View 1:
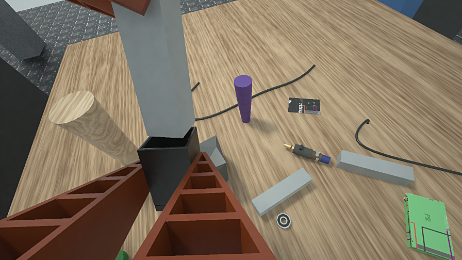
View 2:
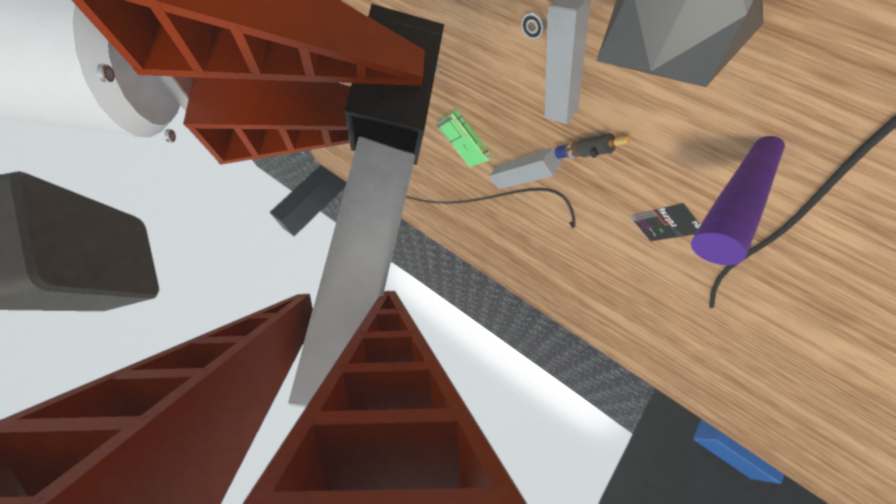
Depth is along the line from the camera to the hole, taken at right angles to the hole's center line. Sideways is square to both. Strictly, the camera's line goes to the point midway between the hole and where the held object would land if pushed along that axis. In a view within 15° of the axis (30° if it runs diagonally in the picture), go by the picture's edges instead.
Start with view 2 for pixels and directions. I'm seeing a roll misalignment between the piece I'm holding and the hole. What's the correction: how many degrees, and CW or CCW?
8° CCW

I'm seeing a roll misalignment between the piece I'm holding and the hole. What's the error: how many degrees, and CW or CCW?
8° CW

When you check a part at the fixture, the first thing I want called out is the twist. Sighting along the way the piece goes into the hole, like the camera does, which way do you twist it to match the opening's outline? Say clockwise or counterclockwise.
counterclockwise

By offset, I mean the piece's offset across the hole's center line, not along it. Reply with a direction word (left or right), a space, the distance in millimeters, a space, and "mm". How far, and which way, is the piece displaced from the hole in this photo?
right 0.8 mm

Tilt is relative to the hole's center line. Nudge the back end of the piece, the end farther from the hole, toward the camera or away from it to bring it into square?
Toward the camera

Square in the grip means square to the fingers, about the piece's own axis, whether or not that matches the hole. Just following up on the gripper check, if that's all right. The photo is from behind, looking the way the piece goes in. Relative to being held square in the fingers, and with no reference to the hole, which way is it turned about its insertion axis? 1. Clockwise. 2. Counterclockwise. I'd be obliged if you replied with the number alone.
1

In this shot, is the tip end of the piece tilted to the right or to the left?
It's tilted to the right.

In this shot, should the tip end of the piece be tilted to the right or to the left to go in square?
It should be tilted to the left.

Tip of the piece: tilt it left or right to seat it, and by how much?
Left by 2°

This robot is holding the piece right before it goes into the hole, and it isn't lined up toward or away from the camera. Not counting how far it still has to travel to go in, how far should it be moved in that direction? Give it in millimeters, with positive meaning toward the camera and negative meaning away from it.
+2.7 mm

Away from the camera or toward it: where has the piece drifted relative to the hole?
Away from it

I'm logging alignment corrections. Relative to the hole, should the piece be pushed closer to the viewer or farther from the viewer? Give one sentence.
It should be pushed closer to the viewer.
